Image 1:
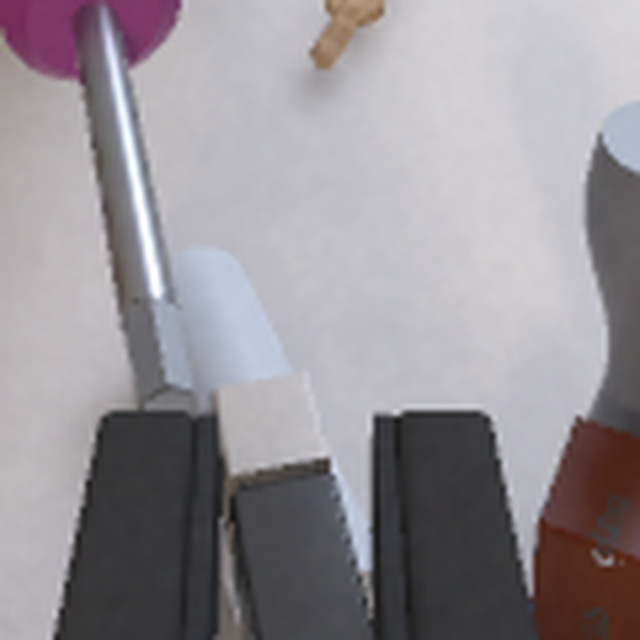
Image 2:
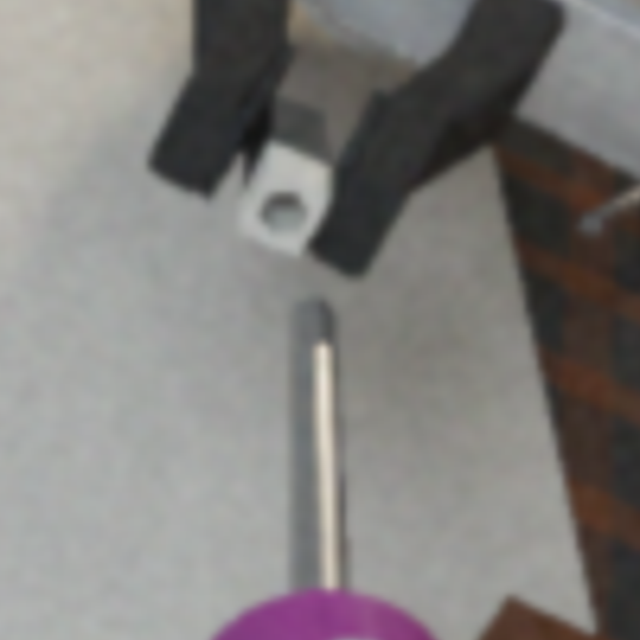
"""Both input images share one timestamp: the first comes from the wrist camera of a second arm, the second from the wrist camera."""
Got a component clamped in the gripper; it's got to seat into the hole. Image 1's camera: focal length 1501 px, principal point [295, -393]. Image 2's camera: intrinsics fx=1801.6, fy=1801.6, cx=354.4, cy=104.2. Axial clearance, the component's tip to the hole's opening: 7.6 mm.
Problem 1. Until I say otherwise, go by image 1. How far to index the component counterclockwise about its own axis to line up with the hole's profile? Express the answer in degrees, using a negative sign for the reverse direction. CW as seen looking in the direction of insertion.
-3
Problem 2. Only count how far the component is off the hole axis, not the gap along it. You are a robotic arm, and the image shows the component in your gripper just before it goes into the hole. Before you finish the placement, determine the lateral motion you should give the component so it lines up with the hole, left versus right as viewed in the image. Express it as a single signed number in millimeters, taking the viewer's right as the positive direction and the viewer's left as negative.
+7.3 mm
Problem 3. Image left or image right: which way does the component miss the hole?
Image left
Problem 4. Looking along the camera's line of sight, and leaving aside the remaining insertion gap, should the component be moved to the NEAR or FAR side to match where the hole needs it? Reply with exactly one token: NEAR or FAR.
NEAR
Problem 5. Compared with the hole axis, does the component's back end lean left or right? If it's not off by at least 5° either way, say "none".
none
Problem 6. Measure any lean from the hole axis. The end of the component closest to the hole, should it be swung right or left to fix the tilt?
It should be swung left.
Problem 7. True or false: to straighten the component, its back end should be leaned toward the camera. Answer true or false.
true
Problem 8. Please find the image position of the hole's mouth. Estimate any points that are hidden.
[261, 418]
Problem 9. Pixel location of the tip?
[167, 411]
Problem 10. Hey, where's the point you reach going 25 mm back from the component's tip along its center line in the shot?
[128, 200]
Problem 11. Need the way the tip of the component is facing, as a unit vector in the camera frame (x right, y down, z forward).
[0.23, 0.35, -0.91]
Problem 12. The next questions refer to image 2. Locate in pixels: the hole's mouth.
[283, 213]
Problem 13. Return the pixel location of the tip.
[311, 315]
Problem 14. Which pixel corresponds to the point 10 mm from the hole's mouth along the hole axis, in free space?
[282, 255]
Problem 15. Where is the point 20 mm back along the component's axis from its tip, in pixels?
[314, 421]
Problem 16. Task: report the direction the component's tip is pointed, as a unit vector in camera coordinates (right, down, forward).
[-0.04, -0.44, 0.90]
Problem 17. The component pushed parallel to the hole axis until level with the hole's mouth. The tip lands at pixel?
[311, 281]
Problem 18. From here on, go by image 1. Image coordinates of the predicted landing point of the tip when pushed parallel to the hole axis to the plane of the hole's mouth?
[179, 493]
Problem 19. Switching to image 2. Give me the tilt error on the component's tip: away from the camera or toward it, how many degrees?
Toward the camera, 2°
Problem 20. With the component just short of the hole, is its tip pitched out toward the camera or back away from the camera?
Out toward the camera
